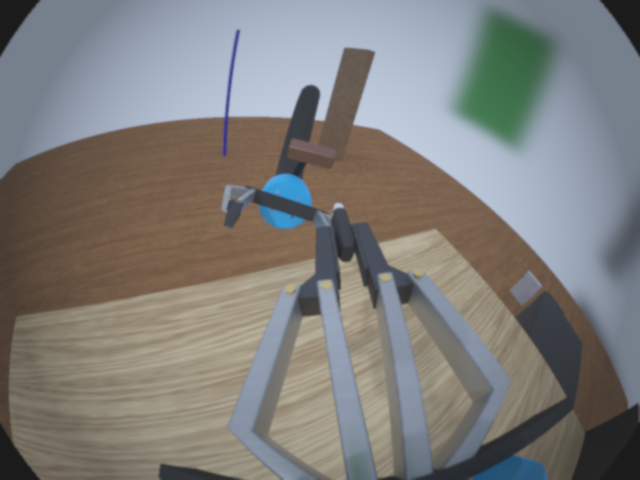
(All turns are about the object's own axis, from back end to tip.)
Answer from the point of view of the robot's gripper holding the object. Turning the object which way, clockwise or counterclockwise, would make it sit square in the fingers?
Counterclockwise

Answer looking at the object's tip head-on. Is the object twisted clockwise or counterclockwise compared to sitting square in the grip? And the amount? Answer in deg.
18° counterclockwise

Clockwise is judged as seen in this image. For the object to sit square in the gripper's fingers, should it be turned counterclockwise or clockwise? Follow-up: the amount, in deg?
18° counterclockwise

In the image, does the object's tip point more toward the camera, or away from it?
Away

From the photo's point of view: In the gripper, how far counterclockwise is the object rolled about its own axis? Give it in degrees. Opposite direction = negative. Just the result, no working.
-18
